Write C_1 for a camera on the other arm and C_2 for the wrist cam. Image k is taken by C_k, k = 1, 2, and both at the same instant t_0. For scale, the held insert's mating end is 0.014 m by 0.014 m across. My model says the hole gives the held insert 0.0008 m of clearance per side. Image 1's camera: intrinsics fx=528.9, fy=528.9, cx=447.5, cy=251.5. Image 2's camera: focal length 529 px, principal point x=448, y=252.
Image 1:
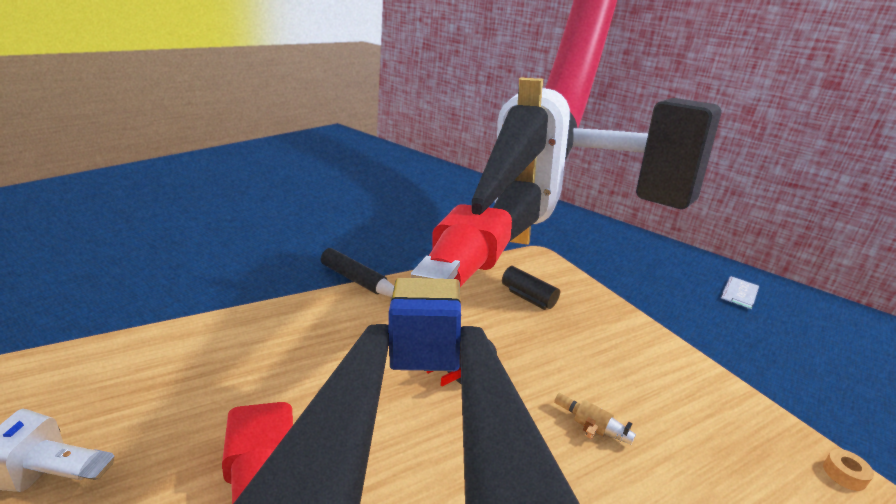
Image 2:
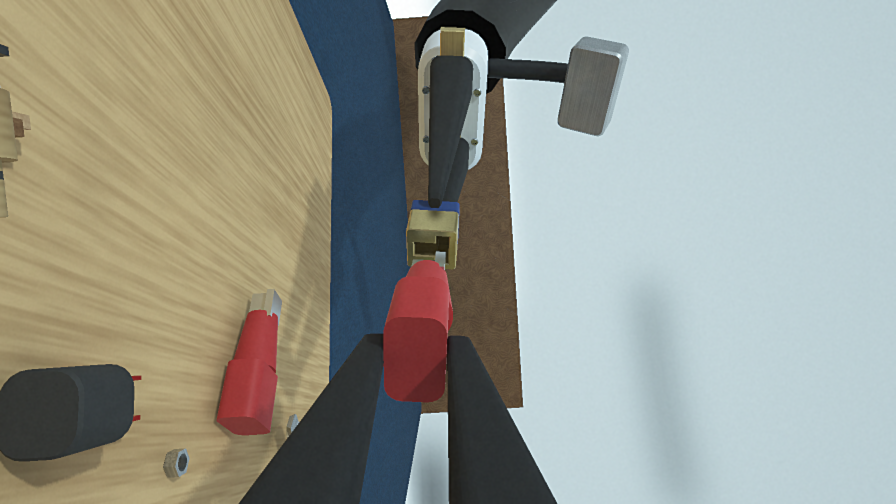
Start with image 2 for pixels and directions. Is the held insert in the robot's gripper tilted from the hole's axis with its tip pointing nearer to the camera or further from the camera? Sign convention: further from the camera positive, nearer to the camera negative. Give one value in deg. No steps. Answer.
19
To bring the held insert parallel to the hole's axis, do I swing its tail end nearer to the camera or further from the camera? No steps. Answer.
Further
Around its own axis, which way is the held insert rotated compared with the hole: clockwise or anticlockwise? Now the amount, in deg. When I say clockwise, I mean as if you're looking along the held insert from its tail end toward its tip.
0 deg
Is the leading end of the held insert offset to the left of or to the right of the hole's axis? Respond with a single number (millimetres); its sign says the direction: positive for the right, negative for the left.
0.0
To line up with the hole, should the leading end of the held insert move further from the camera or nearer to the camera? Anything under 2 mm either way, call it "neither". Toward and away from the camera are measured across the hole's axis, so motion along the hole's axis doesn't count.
neither
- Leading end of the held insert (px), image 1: x=427, y=293
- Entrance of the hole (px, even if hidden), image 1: x=427, y=306
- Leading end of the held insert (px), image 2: x=429, y=265
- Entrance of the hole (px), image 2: x=431, y=250
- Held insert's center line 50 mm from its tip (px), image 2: x=420, y=322
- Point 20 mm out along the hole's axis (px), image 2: x=426, y=280
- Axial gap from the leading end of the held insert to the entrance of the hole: 10.4 mm
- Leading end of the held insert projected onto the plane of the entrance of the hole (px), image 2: x=431, y=250
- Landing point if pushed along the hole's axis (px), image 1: x=426, y=306
